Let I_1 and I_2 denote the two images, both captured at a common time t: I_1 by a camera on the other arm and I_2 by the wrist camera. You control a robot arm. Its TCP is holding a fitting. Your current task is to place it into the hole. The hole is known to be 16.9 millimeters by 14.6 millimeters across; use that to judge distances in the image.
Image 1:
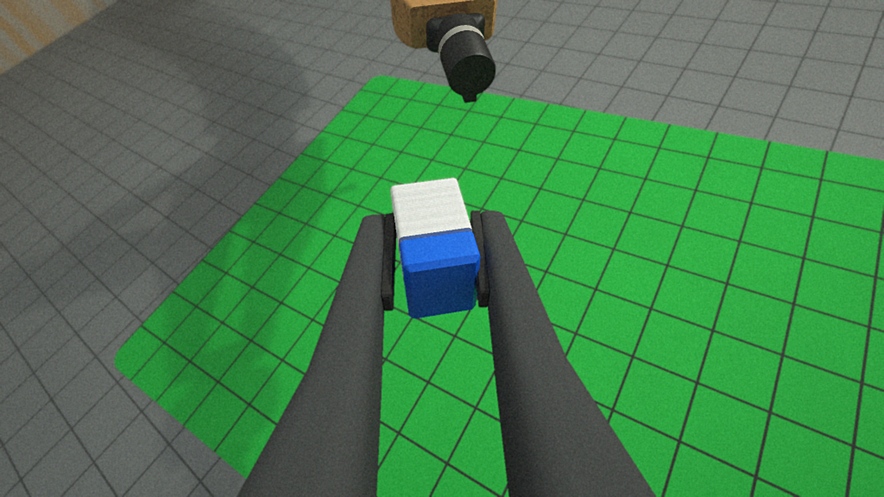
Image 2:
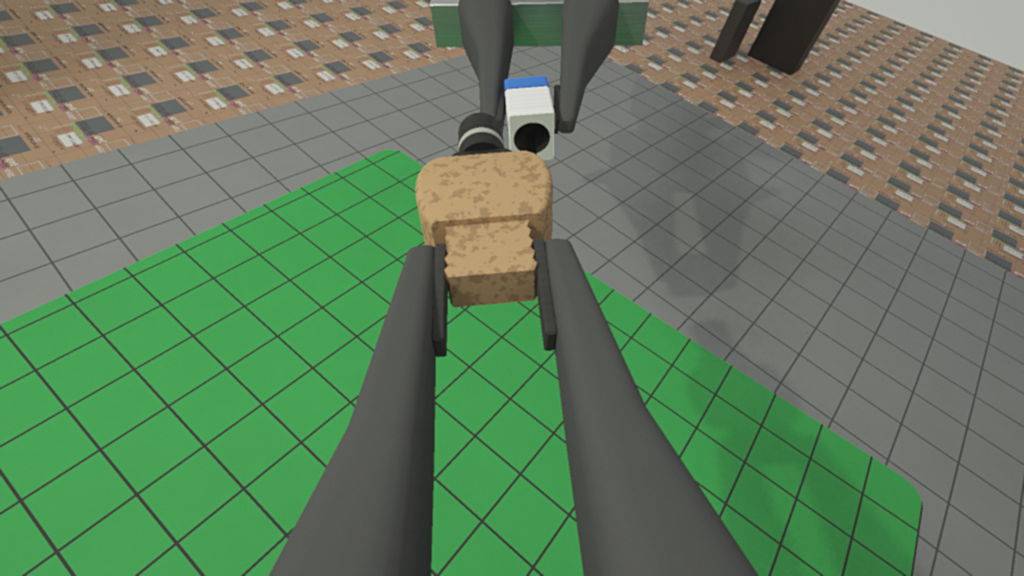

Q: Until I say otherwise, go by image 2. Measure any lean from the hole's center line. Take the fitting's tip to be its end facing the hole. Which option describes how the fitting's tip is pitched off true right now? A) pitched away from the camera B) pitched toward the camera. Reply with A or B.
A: A

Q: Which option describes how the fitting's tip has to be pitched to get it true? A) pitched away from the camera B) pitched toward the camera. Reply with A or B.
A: B

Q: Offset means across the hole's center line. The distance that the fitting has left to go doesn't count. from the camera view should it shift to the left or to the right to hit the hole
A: to the right

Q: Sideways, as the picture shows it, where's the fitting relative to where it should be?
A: Too far left

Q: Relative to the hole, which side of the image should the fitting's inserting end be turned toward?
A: Right

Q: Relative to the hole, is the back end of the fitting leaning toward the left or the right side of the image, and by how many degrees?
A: Toward the right side, 2 degrees

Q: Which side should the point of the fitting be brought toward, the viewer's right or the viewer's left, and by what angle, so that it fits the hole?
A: The viewer's right, 2°

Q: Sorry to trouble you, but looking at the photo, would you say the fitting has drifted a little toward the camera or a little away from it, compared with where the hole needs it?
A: toward

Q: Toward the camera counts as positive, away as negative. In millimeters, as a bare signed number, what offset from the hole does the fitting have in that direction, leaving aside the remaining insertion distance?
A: 23.7

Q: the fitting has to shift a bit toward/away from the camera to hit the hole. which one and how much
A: away, 23.7 mm
